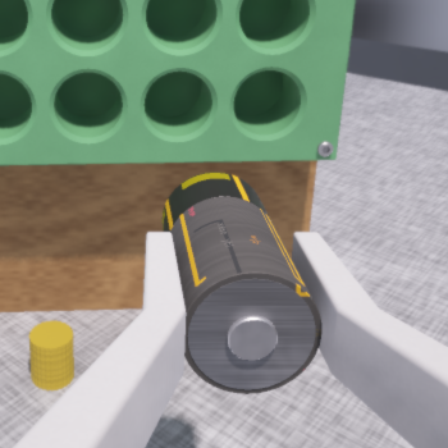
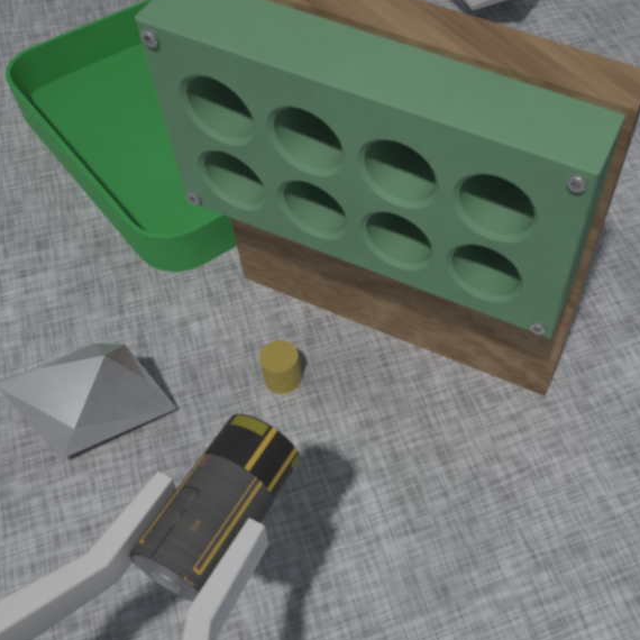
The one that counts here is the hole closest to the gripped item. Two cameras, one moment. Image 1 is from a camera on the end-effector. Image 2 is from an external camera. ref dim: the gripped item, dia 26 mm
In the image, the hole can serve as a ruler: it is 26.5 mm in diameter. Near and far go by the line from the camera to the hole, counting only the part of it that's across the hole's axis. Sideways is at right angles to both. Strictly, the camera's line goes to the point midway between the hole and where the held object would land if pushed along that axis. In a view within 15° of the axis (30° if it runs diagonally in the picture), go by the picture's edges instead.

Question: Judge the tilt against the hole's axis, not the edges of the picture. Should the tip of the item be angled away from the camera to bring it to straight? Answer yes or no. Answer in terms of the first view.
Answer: no

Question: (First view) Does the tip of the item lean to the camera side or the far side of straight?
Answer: It leans to the far side, by 3°.

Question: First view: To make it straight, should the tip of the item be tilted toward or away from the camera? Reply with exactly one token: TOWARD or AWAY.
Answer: TOWARD

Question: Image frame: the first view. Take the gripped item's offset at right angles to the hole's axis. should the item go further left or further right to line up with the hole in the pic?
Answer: further right
